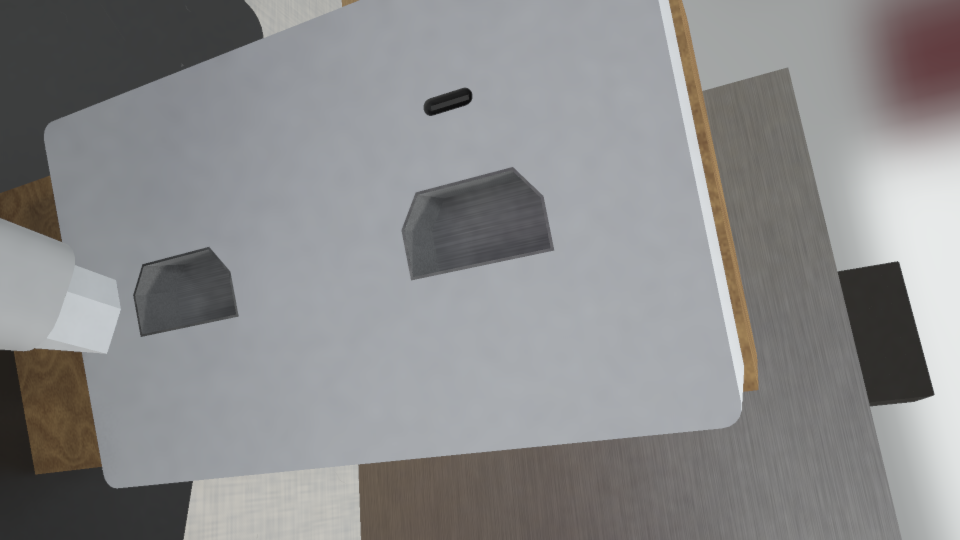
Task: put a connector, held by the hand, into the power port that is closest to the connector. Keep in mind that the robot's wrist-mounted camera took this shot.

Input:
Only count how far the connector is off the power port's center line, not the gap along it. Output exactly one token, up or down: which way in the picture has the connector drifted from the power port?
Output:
down
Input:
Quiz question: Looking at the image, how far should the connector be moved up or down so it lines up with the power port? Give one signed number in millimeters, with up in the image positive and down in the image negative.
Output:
+2.2 mm
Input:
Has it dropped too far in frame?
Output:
Yes
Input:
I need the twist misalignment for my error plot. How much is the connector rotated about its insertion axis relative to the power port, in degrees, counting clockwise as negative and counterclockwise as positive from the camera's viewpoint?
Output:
-11.4°
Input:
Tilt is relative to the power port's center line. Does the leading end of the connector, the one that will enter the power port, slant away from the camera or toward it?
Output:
toward
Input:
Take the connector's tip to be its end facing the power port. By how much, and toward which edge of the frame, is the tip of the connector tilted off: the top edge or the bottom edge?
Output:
22.4° toward the bottom edge
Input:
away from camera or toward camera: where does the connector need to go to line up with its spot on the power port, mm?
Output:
toward camera, 5.7 mm
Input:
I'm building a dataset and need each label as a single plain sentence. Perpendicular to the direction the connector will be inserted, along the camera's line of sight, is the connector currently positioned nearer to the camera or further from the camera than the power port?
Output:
It is positioned further from the camera.
